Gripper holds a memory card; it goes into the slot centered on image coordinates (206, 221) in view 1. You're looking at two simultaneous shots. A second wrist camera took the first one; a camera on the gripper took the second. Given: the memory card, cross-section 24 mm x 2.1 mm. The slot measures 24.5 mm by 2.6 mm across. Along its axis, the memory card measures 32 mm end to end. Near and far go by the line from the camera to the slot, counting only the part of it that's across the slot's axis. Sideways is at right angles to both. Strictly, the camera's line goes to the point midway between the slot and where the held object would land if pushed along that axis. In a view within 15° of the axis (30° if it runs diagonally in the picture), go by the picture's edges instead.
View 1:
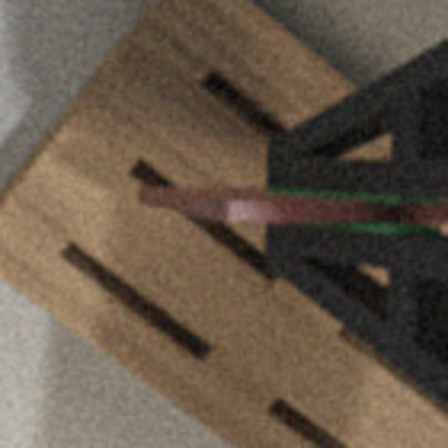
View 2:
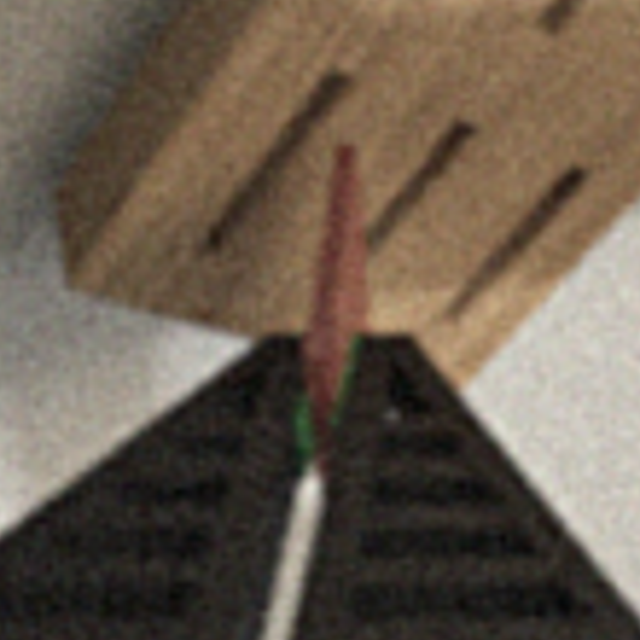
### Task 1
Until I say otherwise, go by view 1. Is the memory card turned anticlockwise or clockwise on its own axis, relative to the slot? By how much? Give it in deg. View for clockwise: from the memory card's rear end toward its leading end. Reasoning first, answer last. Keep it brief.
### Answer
Across its leading end, its midline runs from [231, 204] to [232, 187]
Matched to the slot, that would run from [227, 202] to [236, 188]
So it's rolled about 36° anticlockwise
Final answer: Anticlockwise, 36°
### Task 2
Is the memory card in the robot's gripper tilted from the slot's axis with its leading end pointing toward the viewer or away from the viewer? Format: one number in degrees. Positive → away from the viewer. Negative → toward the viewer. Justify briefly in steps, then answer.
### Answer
Leading end at [231, 195]
30 mm back along its center line: [341, 210]
If it were straight, that would be at [277, 287]
The difference has a component of 41.0 px toward the viewer
At about 9.91 px/mm, that's 41.0 / 9.91 = 4.1 mm
Its rear end leans asin(4.1 / 30) = 8° that way, so its leading end points away from the viewer
Final answer: +8
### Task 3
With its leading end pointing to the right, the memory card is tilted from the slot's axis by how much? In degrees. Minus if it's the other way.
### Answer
-16
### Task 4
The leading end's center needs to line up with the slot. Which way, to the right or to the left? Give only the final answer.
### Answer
Left
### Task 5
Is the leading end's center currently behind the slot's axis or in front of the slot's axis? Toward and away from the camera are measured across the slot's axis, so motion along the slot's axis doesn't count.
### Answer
In front
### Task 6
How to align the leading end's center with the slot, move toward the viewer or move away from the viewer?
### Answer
Away
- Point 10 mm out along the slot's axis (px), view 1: [216, 247]
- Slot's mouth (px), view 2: [398, 210]
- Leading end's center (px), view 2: [354, 247]
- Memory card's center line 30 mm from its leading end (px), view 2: [329, 453]
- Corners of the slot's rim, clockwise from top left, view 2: [457, 121], [478, 129], [343, 293], [322, 286]
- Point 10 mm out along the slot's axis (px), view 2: [419, 281]
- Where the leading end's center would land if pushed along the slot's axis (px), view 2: [343, 204]
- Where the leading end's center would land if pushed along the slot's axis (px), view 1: [225, 182]
